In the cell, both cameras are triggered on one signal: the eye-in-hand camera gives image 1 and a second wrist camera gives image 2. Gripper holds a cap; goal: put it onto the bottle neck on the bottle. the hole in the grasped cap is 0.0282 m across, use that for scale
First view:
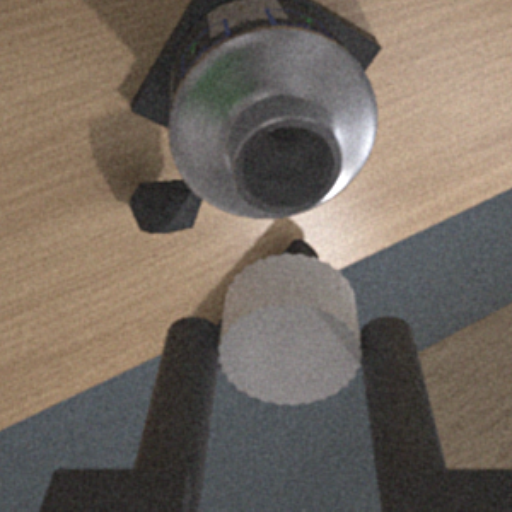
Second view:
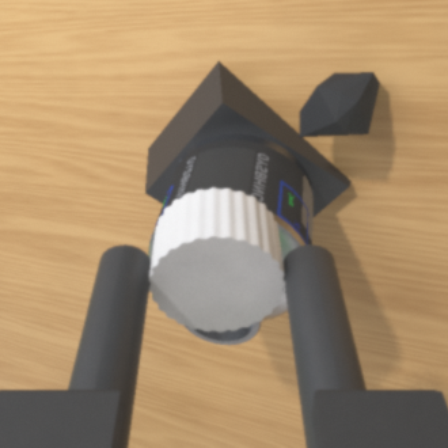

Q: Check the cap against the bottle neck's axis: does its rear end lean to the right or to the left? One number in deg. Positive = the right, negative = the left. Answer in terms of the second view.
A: 10
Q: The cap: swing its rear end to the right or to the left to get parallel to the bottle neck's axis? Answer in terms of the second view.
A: Left
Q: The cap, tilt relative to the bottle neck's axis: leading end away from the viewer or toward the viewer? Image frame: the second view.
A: Away
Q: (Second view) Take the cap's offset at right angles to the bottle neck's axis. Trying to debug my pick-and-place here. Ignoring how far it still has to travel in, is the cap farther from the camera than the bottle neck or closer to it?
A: Closer
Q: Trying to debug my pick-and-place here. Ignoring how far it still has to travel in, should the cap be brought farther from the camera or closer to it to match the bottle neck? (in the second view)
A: Farther
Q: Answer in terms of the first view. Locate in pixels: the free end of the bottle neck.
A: [288, 168]
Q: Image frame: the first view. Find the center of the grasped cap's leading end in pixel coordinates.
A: [290, 304]
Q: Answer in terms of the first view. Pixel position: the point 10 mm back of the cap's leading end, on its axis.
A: [290, 335]
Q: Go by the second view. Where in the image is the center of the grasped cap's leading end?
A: [217, 235]
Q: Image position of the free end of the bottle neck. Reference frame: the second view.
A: [218, 318]
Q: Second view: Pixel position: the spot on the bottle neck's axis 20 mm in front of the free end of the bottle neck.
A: [206, 383]
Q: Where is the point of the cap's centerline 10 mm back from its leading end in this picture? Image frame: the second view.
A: [217, 265]
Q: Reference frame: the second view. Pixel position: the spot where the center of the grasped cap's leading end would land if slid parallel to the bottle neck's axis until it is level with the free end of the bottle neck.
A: [219, 227]
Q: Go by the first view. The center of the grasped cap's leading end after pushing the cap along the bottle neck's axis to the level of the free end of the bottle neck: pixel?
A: [288, 295]
